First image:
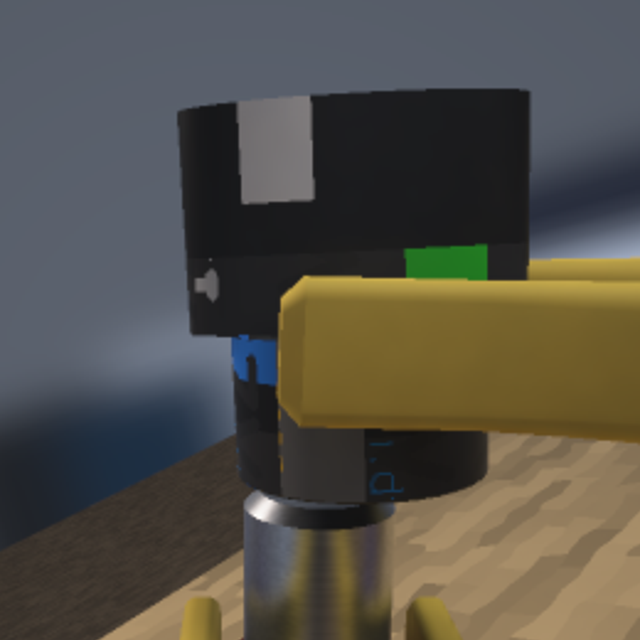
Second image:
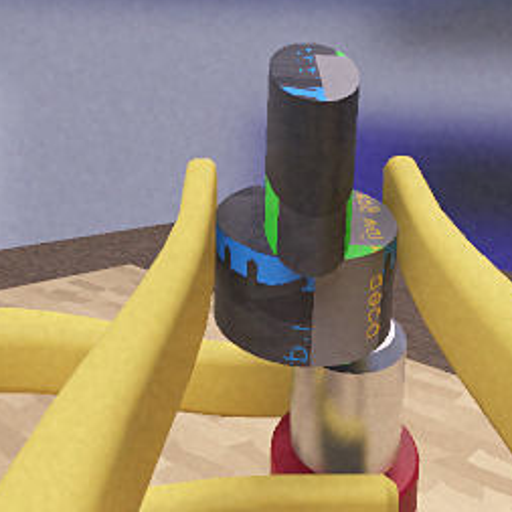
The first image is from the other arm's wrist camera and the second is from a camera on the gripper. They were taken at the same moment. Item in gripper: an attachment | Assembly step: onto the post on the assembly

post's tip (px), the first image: (319, 489)
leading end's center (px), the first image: (360, 469)
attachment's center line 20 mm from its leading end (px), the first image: (356, 289)
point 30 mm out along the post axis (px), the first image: (324, 239)
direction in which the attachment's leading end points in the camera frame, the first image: [0.05, 0.98, 0.19]
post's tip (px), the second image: (349, 324)
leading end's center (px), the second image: (301, 312)
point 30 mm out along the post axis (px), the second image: (356, 151)
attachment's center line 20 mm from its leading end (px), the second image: (307, 191)
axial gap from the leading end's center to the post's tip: 0.005 m
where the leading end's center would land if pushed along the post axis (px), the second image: (300, 340)
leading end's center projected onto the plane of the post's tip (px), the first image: (359, 511)
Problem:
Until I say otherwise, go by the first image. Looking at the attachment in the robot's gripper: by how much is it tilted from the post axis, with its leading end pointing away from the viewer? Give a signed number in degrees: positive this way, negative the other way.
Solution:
-1
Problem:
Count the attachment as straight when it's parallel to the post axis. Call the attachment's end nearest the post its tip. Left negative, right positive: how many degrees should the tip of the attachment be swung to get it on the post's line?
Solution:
-3°
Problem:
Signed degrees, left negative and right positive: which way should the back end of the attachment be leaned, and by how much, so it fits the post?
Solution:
+3°
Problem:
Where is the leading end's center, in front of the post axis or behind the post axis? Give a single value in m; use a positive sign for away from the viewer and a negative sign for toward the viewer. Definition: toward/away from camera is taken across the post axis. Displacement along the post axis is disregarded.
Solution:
-0.008
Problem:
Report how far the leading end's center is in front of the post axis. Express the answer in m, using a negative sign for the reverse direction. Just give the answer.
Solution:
0.008
